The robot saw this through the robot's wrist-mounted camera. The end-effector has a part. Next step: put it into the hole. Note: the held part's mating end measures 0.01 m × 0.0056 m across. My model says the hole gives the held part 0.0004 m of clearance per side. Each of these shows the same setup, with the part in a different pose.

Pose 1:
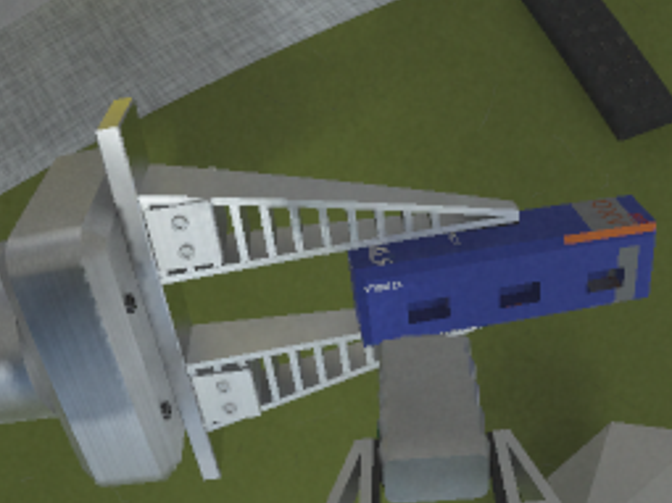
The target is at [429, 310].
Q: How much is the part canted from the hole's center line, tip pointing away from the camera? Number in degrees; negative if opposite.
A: 8

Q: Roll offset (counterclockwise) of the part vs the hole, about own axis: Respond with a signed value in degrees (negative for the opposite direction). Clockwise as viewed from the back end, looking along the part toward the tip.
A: -2

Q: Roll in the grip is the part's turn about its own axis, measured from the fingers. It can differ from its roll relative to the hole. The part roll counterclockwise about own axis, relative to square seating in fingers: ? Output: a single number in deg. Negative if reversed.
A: 0
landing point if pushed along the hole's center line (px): [402, 284]

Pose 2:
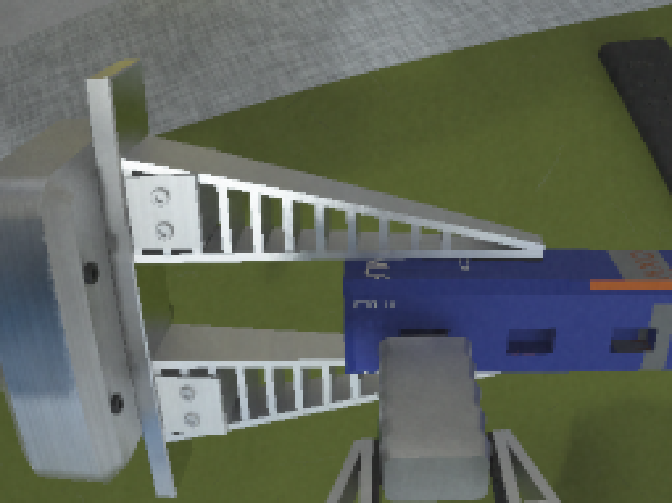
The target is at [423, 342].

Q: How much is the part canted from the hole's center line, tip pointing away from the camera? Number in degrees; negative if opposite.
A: 0

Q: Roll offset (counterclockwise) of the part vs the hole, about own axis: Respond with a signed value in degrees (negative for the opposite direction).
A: 1

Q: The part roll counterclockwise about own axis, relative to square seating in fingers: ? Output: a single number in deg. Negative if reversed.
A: -3
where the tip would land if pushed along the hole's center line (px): [423, 343]
